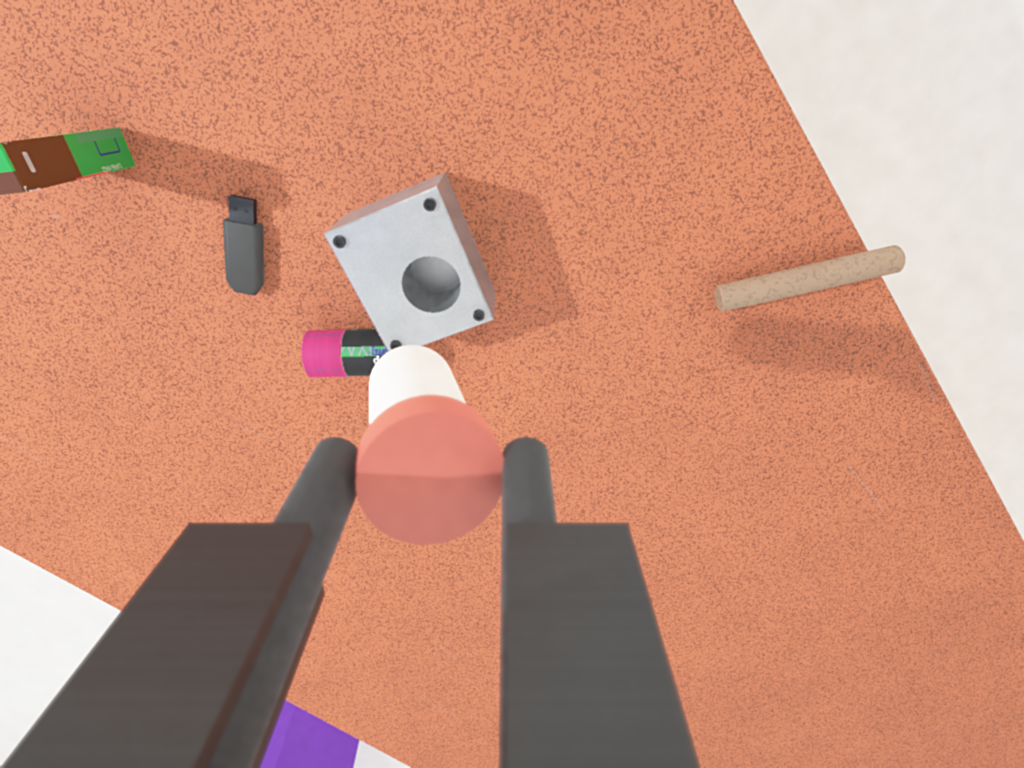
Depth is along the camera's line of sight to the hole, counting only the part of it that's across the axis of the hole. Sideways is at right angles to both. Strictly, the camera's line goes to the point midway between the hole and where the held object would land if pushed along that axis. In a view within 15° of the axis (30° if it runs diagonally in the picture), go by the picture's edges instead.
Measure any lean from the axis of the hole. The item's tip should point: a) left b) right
b
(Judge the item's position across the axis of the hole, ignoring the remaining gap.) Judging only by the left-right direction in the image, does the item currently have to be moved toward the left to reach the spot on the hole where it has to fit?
Yes
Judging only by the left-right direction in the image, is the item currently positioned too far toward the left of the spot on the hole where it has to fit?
No
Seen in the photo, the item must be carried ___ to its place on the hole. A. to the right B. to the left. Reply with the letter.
B
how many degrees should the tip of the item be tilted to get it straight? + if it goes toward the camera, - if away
+14°
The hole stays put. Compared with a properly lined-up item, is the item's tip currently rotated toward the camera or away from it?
The tip is rotated 14° away from the camera.
